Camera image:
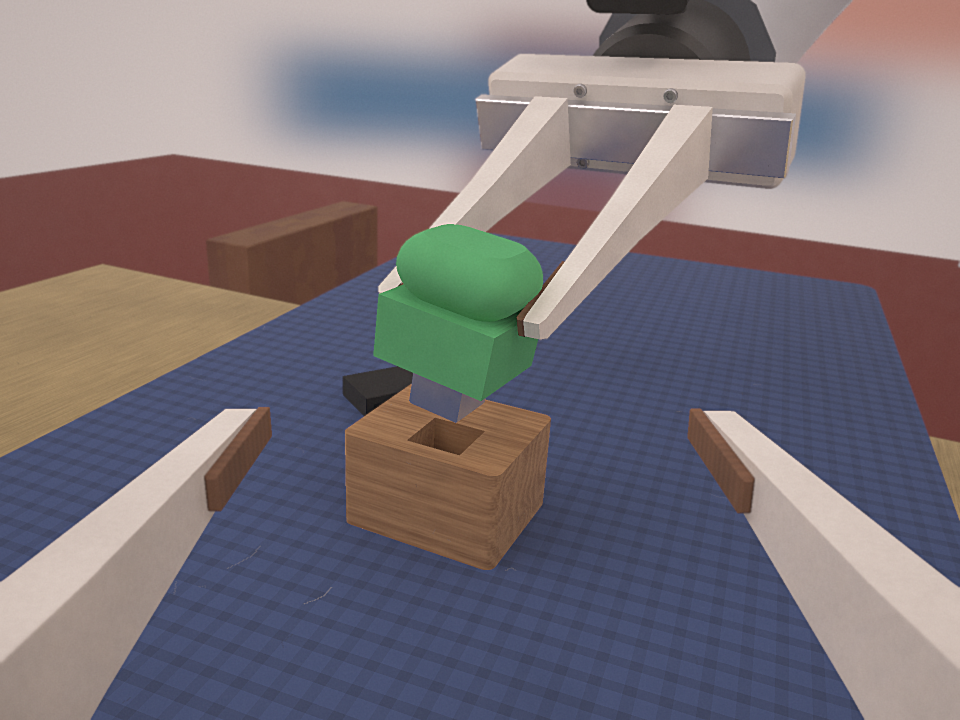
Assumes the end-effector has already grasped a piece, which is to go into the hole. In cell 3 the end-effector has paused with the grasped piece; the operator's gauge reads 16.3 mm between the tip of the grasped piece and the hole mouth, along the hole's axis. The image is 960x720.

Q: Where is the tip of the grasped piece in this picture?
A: (447, 403)
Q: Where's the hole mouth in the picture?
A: (446, 435)
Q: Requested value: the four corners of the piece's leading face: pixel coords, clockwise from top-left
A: (410, 403), (438, 385), (482, 404), (456, 423)
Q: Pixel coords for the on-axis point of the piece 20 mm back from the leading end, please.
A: (458, 339)
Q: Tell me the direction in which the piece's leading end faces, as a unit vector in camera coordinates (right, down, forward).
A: [-0.17, 0.89, 0.43]
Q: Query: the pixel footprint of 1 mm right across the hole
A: 3.3
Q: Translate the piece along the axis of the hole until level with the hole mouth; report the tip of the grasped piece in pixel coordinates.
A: (445, 454)
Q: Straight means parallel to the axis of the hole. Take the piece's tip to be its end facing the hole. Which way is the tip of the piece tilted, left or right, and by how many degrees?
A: Left, 7 degrees
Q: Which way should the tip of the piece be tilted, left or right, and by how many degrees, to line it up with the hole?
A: Right, 7 degrees
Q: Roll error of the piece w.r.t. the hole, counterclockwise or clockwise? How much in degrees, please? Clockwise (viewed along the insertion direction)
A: 4° clockwise
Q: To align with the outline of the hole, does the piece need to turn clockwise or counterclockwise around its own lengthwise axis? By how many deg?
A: 4° counterclockwise
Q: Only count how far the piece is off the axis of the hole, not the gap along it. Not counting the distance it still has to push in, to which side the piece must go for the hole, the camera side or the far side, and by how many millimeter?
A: To the far side, 11.6 mm.
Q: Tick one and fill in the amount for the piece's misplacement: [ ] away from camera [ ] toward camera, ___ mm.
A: Toward camera, 11.6 mm
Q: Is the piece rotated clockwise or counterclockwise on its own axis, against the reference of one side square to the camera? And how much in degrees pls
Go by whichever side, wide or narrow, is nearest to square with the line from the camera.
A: 27° clockwise
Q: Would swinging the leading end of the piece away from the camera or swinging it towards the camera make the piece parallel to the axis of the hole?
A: towards
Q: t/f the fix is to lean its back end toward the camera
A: false
